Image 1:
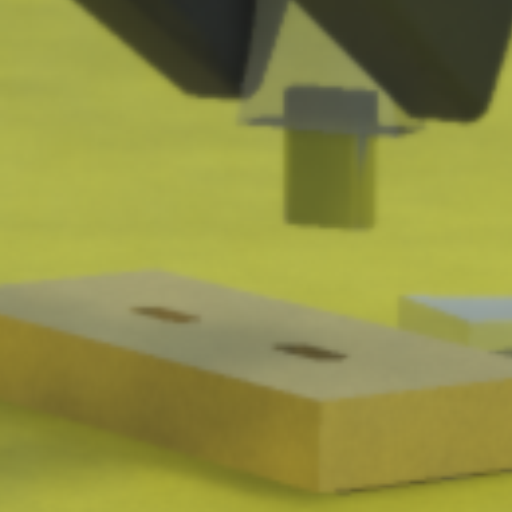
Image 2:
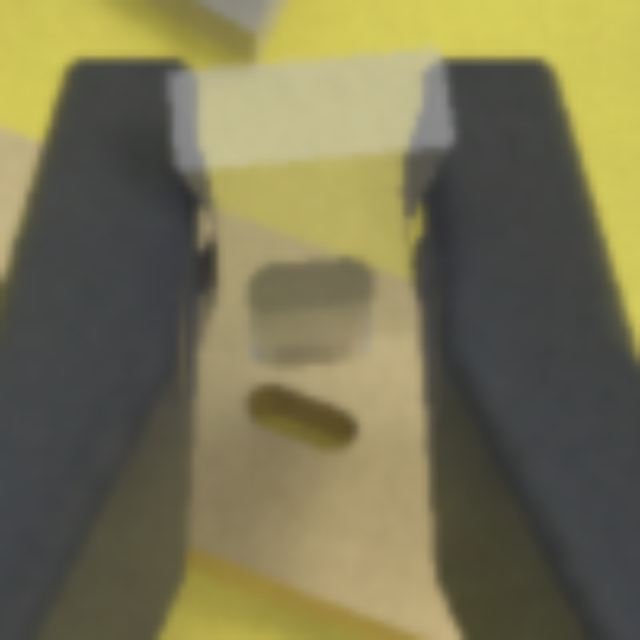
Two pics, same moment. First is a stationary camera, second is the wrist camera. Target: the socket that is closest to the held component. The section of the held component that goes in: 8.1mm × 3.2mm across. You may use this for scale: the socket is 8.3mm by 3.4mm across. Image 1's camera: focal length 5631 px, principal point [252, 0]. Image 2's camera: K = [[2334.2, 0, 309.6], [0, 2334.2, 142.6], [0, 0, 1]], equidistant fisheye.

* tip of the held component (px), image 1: [329, 225]
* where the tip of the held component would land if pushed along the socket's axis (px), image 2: [310, 393]
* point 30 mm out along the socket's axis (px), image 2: [300, 258]
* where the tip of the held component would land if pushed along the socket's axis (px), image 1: [327, 349]
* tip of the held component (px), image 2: [310, 344]
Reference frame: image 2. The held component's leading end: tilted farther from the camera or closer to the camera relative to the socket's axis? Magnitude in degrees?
0.0°
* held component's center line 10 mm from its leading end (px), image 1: [330, 103]
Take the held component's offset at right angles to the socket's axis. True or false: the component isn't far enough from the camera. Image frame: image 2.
False
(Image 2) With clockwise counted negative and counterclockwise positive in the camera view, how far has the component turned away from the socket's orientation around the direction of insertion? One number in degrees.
+28.0°
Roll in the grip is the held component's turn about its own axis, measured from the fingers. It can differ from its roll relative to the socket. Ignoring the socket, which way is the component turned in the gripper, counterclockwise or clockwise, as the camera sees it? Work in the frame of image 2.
It's turned counterclockwise in the gripper.
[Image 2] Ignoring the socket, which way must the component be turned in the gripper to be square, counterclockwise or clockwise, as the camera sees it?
It must be turned clockwise in the gripper.
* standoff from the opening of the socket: 10.3 mm
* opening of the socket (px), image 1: [309, 352]
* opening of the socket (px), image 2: [301, 417]
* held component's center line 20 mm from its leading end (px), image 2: [310, 228]
